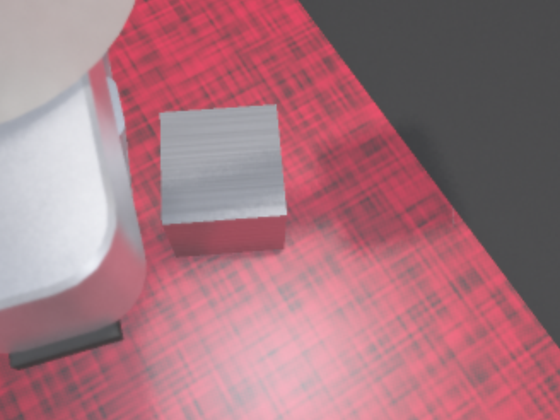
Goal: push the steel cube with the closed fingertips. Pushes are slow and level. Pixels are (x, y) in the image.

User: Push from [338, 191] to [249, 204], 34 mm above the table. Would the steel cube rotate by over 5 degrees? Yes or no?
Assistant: Yes

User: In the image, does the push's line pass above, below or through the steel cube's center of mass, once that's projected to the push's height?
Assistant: Below it

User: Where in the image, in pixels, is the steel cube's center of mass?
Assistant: [224, 183]

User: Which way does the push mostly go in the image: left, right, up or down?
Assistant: left
